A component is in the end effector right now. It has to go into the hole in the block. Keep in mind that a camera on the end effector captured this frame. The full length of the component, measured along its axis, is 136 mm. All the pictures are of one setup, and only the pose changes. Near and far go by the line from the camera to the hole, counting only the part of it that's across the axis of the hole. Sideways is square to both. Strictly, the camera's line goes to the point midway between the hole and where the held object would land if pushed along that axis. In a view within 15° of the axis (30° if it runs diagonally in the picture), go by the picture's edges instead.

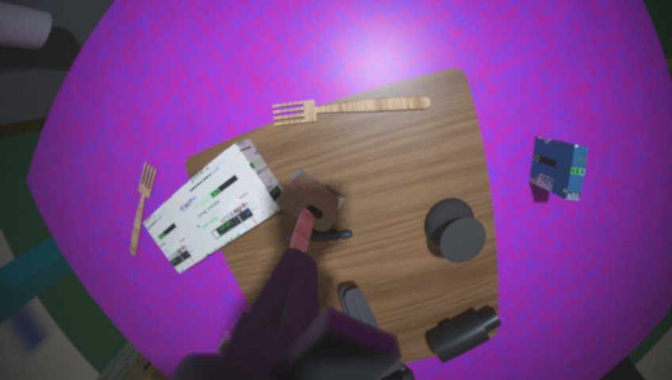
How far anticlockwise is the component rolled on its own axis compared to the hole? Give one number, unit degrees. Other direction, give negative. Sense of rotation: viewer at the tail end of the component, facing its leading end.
-13.7
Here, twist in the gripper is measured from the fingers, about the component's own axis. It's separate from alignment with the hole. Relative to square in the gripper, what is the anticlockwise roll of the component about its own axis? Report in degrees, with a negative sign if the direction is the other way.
-13.7
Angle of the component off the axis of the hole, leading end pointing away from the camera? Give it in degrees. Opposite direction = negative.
+3.4
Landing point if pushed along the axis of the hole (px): [310, 209]
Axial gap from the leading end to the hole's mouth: 7.8 mm

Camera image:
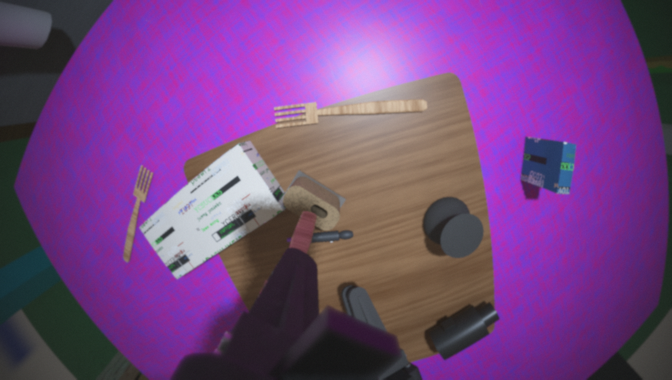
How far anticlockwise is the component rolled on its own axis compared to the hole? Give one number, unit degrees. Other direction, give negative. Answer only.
+16.4
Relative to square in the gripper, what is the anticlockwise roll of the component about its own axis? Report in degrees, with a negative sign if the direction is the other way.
+16.4
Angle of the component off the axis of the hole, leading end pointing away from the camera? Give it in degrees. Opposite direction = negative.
0.0
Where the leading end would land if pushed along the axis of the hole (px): [311, 209]
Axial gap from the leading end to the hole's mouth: 10.6 mm

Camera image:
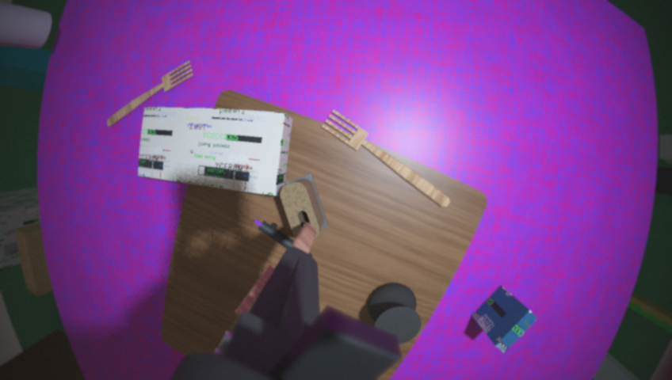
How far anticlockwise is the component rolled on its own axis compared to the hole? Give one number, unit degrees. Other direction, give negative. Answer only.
+24.0
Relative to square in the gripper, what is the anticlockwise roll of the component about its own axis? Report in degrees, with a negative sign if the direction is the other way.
-15.5
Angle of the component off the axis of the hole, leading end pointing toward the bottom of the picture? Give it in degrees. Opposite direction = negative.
+0.3
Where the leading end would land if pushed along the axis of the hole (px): [311, 226]
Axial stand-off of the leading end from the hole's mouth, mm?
Unclear at this size: roughly 0 to 22 mm. A closer look would help.

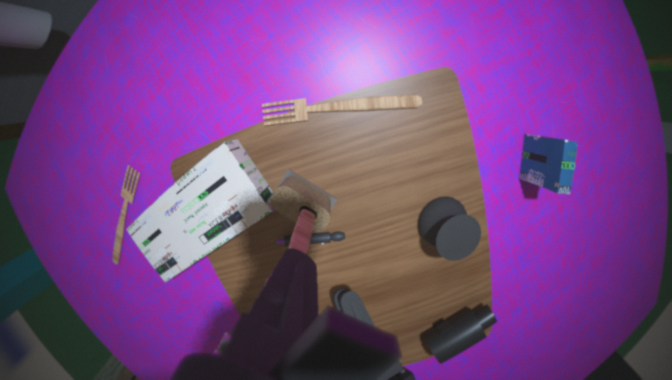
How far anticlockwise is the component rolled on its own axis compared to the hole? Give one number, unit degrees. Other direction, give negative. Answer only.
0.0
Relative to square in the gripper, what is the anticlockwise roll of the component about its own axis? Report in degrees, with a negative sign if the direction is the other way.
0.0
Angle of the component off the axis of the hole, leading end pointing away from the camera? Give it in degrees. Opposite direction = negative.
0.0
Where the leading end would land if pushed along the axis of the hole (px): [308, 212]
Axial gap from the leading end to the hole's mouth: 0.2 mm

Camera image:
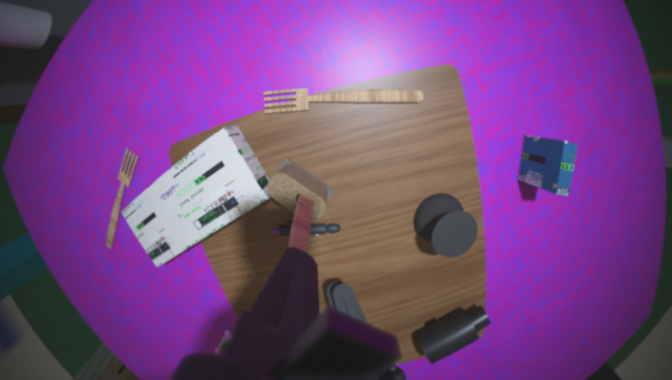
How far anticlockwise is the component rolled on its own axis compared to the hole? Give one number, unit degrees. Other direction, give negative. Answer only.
+2.7
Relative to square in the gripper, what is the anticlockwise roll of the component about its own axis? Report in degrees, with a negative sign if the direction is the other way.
+0.4
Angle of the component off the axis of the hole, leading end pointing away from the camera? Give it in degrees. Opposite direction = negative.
-8.8
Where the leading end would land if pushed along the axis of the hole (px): [307, 195]
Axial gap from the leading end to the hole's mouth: 2.2 mm

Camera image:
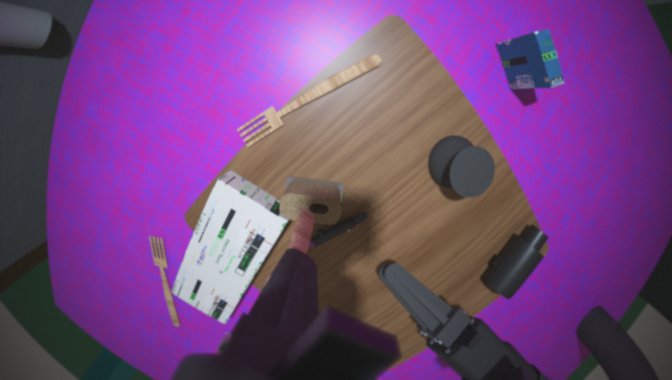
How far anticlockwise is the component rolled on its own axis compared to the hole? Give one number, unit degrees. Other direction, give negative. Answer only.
-28.6
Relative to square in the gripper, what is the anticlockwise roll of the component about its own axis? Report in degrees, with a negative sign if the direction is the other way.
-4.2
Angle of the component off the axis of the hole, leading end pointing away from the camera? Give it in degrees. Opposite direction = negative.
+2.5
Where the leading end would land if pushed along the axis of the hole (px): [308, 211]
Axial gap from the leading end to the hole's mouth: 3.0 mm

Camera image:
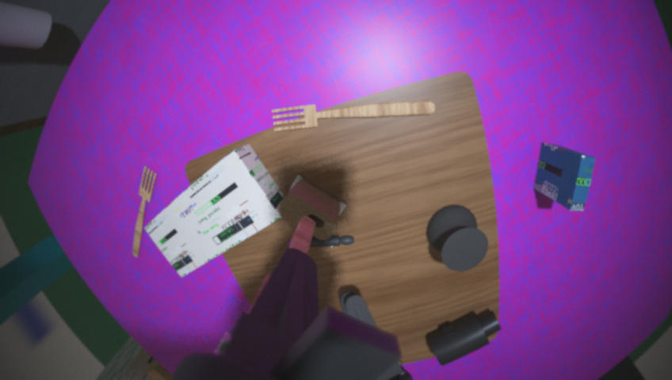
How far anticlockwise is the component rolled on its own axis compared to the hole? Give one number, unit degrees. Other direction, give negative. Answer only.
+2.0
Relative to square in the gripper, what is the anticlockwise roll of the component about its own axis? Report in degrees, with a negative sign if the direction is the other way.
+1.9
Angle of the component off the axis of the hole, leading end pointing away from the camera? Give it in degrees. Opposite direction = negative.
+9.1
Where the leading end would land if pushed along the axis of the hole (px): [309, 217]
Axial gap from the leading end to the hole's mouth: 3.7 mm

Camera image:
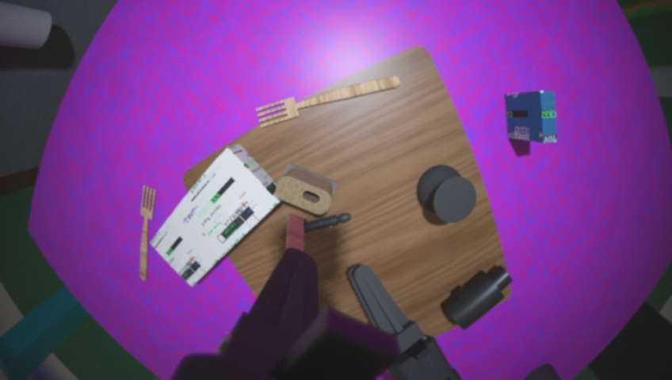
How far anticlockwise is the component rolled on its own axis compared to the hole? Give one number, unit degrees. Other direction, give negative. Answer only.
-9.5
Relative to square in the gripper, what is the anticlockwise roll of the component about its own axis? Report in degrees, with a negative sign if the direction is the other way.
-0.2
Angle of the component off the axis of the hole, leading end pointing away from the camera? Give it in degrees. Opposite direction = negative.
+3.8
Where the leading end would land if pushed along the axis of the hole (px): [300, 206]
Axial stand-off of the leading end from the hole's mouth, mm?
Unclear at this size: roughly 19 to 42 mm. A closer look would help.
